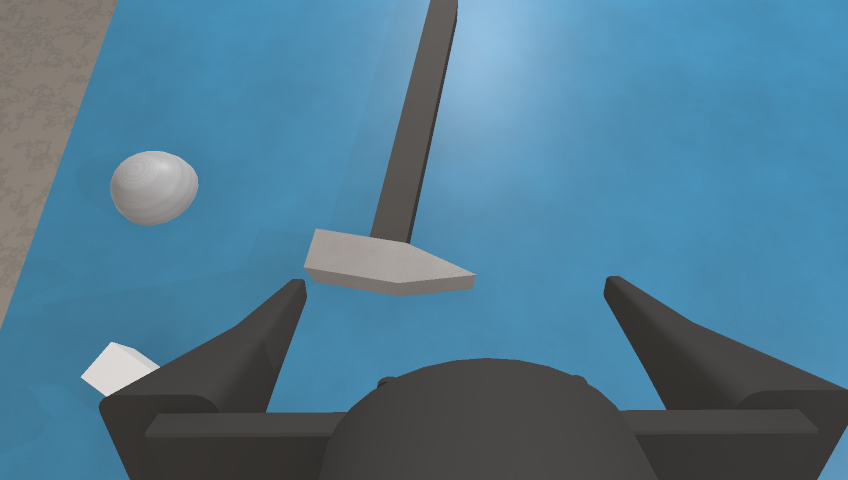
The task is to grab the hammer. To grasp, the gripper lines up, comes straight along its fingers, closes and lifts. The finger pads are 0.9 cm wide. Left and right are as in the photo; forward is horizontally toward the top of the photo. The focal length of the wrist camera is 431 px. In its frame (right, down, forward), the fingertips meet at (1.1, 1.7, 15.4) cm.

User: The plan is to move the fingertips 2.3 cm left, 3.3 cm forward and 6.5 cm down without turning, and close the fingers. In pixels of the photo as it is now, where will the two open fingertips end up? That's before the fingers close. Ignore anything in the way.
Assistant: (300, 269) and (503, 267)

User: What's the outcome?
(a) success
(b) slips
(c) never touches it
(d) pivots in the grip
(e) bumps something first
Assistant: a

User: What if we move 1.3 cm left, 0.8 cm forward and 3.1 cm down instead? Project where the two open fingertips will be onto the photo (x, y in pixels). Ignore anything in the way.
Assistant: (297, 294) and (545, 292)

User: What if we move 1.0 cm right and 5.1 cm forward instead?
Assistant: (344, 170) and (607, 167)
